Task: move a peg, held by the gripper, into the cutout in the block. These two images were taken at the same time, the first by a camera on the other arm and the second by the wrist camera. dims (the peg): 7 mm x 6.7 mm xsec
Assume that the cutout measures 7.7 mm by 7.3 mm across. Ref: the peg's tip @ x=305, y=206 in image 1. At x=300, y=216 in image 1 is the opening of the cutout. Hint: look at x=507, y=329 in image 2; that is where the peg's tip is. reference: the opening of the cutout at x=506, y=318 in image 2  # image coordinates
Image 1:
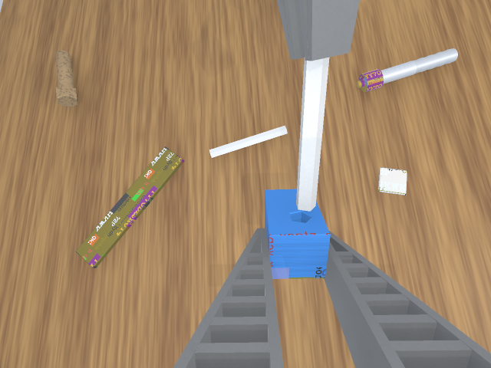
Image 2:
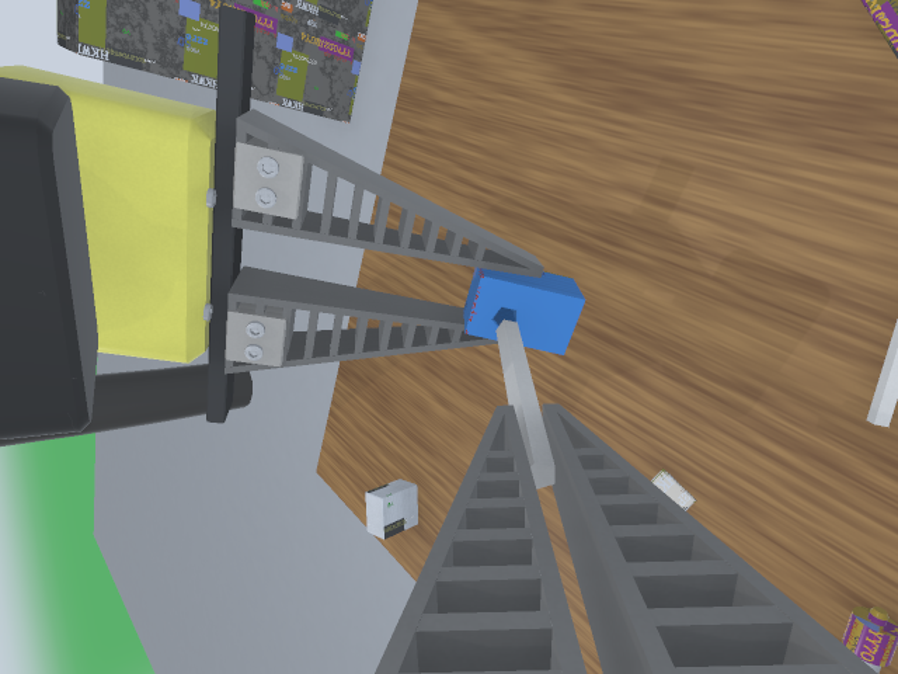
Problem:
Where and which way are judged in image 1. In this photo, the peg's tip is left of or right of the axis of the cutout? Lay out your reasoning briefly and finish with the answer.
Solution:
Tip at x=305, y=206, cutout at x=300, y=216
Gap along the axis ≈ 3.8 mm
Pushed straight in, it lands at x=304, y=215
Its miss has a component of 4.6 px right
Scale that way ≈ 2.8 px/mm
Offset = 4.6 / 2.8 = 1.6 mm
Answer: Right
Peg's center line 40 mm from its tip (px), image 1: x=313, y=89
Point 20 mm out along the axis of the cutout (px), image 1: x=303, y=165
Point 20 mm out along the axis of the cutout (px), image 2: x=512, y=348
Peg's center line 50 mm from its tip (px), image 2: x=529, y=427
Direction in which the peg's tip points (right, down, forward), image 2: [0.00, -0.47, 0.88]
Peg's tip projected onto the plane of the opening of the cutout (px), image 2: x=506, y=324
